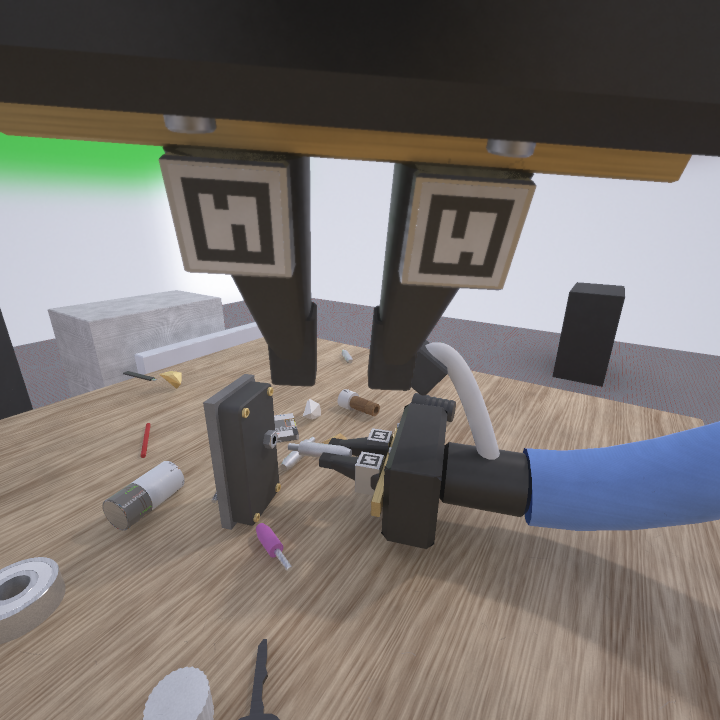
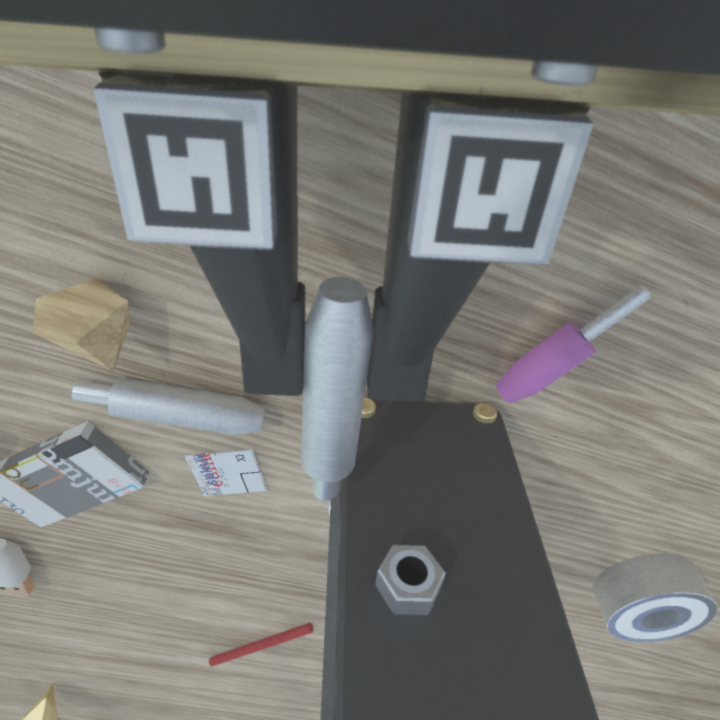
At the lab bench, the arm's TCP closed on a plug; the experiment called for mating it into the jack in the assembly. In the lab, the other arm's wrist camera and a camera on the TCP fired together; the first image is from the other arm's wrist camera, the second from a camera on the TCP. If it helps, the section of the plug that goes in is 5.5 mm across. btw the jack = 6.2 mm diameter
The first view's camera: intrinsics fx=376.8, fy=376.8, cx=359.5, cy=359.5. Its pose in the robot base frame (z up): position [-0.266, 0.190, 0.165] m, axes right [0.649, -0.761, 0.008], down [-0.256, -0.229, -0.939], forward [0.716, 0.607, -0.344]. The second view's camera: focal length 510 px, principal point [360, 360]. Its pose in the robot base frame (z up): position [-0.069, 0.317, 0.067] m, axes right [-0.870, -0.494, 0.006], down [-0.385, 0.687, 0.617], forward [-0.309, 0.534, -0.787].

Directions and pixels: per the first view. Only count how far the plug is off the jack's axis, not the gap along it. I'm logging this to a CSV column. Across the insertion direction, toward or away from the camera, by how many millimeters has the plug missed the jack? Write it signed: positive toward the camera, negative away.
-23.8
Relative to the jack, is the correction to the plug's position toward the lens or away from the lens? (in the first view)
Toward the lens
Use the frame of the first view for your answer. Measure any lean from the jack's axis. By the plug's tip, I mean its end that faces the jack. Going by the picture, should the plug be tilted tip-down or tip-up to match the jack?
tip-up
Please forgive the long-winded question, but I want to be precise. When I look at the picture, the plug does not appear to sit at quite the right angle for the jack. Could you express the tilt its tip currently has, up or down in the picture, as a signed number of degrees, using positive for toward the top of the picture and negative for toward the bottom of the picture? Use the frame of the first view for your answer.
-2°
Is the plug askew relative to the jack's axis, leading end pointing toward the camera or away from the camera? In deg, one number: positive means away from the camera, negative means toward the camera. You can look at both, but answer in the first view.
3
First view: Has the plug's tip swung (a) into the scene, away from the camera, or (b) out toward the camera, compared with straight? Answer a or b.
a
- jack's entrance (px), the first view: [274, 439]
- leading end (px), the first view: [288, 446]
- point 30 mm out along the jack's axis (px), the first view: [312, 446]
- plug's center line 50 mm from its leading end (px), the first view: [348, 454]
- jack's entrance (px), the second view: [412, 570]
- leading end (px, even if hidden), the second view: [325, 491]
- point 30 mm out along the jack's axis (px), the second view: [436, 469]
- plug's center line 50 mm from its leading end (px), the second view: [342, 298]
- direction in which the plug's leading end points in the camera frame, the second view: [-0.10, 0.75, 0.66]
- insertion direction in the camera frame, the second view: [-0.07, 0.79, 0.62]
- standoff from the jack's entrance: 2.2 mm
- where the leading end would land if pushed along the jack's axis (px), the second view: [325, 497]
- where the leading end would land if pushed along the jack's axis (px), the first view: [285, 446]
